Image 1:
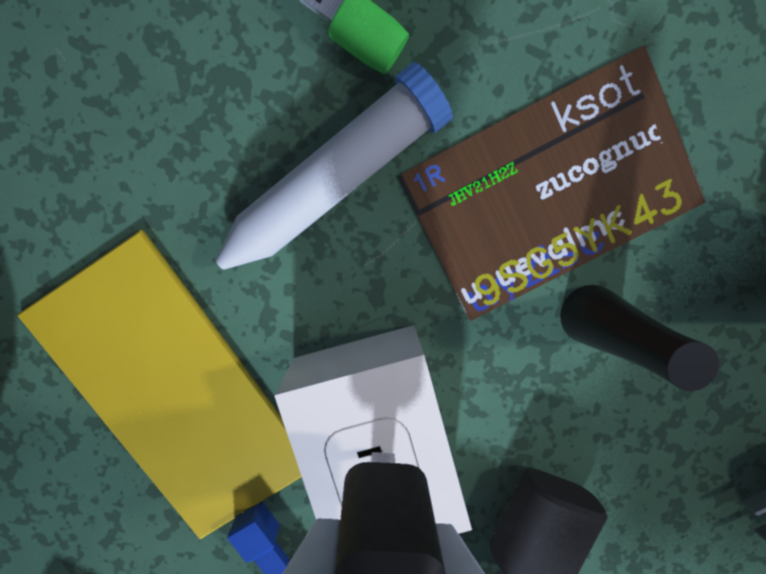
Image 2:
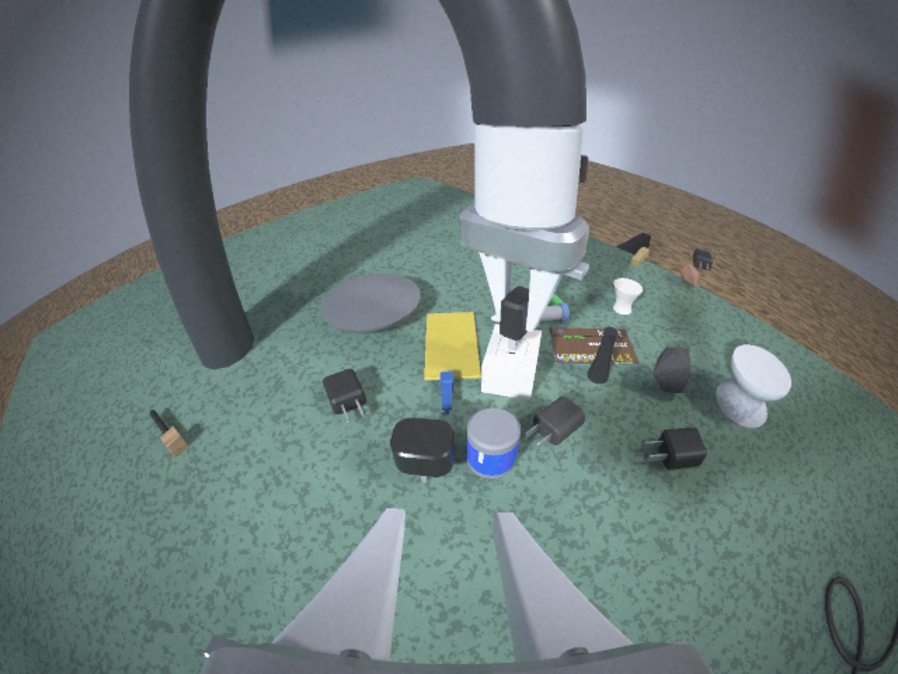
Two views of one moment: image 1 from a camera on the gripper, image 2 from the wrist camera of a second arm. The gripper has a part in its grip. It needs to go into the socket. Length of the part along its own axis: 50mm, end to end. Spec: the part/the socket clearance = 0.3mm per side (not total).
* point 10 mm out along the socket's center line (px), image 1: x=375, y=493
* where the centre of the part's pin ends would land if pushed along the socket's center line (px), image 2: x=514, y=348
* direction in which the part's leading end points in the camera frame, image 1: [-0.02, -0.17, 0.98]
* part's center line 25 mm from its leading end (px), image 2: x=517, y=321
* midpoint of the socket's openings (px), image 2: x=512, y=348
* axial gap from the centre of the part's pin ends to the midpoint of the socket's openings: 2.8 mm
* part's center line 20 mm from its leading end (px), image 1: x=383, y=523
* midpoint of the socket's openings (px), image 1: x=375, y=472
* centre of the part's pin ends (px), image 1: x=381, y=475
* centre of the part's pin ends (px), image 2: x=514, y=345
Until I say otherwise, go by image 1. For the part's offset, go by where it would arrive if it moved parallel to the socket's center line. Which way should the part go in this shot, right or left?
It should go left.
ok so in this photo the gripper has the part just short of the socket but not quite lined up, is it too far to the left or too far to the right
too far to the right
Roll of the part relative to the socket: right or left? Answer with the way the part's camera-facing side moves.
right
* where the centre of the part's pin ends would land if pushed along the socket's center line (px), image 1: x=381, y=470
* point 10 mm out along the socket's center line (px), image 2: x=513, y=338
